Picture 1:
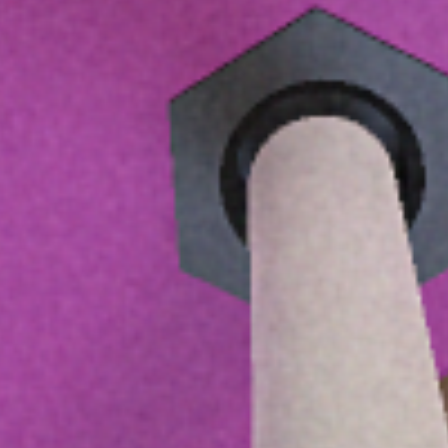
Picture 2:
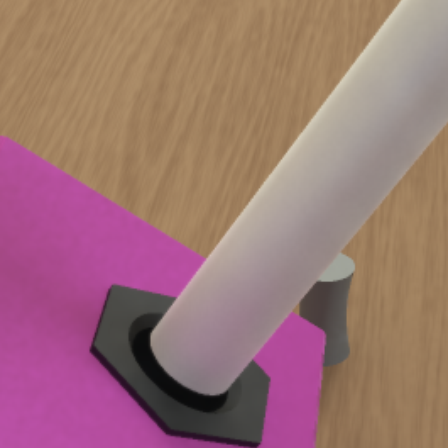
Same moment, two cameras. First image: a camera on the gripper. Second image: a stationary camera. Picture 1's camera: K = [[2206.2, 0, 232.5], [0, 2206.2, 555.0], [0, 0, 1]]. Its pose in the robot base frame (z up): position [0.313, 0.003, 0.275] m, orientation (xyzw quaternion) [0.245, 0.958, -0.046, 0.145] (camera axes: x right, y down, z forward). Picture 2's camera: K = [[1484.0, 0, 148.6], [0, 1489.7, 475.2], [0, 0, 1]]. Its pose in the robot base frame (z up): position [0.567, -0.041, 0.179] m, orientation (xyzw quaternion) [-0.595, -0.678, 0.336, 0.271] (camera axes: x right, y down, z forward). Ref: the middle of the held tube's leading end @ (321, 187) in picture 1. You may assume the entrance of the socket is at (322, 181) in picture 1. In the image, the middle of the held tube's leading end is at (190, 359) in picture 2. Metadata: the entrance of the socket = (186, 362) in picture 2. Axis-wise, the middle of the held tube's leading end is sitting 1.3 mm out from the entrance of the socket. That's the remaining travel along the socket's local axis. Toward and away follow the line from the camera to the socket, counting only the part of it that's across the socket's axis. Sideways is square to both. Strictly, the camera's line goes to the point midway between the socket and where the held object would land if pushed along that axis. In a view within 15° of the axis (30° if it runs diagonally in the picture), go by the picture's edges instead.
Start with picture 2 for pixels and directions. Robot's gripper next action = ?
It's lined up and straight, so guide it straight in.
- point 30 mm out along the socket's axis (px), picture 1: (331, 270)
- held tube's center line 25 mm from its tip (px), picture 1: (330, 261)
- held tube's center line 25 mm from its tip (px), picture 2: (269, 260)
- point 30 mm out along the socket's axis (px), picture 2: (280, 243)
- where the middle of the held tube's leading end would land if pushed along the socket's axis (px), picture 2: (187, 363)
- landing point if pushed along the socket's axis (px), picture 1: (321, 184)
